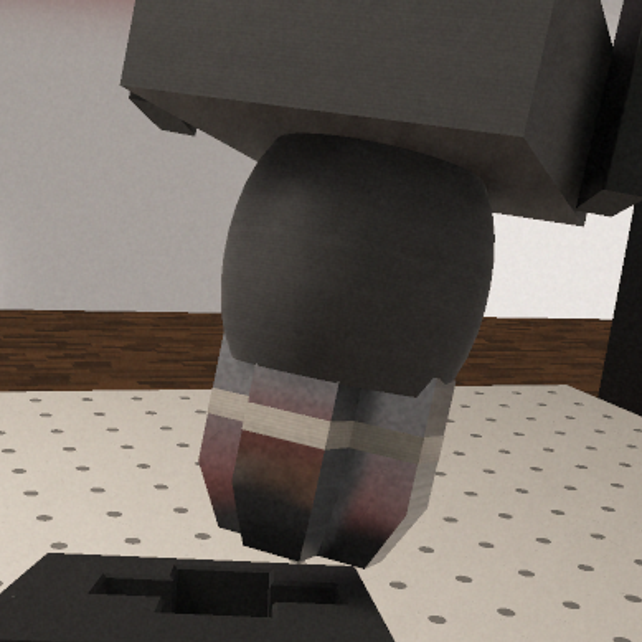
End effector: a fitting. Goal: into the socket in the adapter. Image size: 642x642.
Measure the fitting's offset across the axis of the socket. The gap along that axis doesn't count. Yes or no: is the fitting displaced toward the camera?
No
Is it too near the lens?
No
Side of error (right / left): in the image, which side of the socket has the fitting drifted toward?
Right
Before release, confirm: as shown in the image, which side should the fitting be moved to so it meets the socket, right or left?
Left
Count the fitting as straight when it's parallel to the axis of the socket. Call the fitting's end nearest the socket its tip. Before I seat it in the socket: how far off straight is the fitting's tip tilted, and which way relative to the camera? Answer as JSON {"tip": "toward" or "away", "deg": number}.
{"tip": "away", "deg": 3}
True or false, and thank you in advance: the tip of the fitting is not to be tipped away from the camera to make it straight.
True
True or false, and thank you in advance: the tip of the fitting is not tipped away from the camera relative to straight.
False
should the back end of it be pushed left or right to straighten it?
left
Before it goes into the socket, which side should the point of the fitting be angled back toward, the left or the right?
It should be angled back toward the right.
